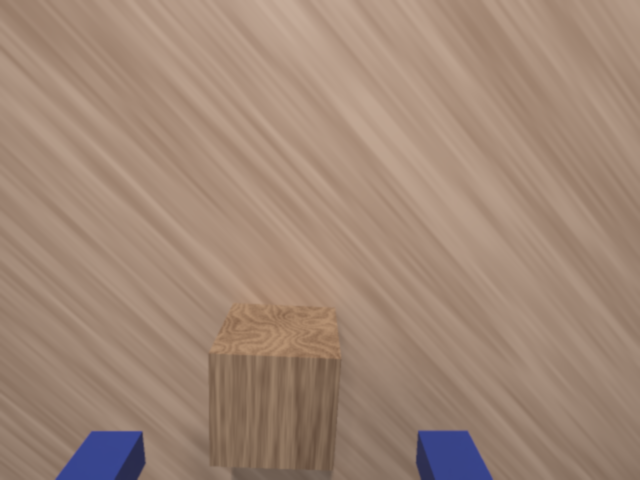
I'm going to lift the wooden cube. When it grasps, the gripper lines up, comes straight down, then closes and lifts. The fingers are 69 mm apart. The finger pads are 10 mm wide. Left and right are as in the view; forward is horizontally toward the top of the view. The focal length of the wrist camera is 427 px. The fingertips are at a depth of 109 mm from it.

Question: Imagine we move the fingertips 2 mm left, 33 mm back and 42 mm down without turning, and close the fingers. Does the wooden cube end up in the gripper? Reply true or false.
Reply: false
